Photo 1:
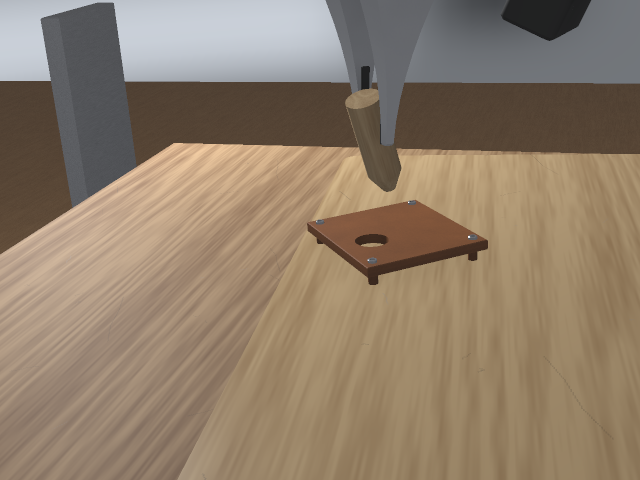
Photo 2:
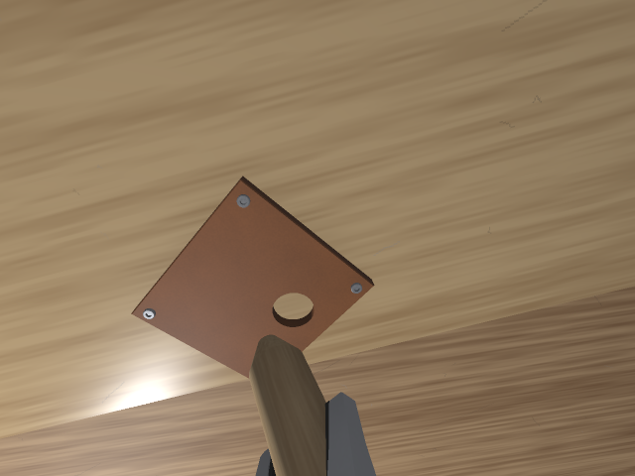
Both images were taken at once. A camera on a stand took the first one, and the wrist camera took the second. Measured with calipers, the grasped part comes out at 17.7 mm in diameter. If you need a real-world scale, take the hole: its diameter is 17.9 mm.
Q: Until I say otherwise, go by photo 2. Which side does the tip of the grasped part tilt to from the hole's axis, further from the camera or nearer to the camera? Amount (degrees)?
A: Nearer, 4°
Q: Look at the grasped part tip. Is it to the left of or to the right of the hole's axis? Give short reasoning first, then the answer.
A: Tip at [267, 342], hole at [293, 310]
Gap along the axis ≈ 26.7 mm
Pushed straight in, it lands at [272, 296]
Its miss has a component of 21.4 px to the left
Scale that way ≈ 2.39 px/mm
Offset = 21.4 / 2.39 = 9.0 mm
Final answer: Left
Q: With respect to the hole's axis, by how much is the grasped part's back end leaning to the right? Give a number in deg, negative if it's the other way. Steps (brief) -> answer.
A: Tip at [267, 342]
30 mm back along its center line: [299, 426]
If it were straight, that would be at [259, 428]
The difference has a component of 40.4 px to the right
At about 3.95 px/mm, that's 40.4 / 3.95 = 10.2 mm
Its back end leans asin(10.2 / 30) = 20° that way, so its tip points to the left
Final answer: 20
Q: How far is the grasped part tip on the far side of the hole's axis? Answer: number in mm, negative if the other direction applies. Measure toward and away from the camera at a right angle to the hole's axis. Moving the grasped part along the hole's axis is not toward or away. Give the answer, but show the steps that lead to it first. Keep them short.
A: Photo 2: tip at [267, 342], hole at [293, 310]
Photo 1: tip at [389, 187], hole at [371, 240]
Let g be the gap along the axis, d the offset away from photo 2's camera, and s the offset to the right in photo 2
s ≈ -9.0 mm
In photo 2 it looks 10.4 mm out along the axis: 0.6 g + 0.8 d + 0.04 s = 10.4
In photo 1 it looks 26.6 mm out along the axis: 0.93 g + 0.17 d - 0.33 s = 26.6
Solving: g = 26.6 mm, d = -6.5 mm
Final answer: -6.5
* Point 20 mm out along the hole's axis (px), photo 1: [370, 204]
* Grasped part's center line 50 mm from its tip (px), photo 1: [364, 105]
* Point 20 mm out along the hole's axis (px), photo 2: [293, 344]
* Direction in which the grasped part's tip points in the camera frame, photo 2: [-0.40, -0.46, 0.79]
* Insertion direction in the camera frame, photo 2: [-0.07, -0.41, 0.91]
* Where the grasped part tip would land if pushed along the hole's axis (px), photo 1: [390, 235]
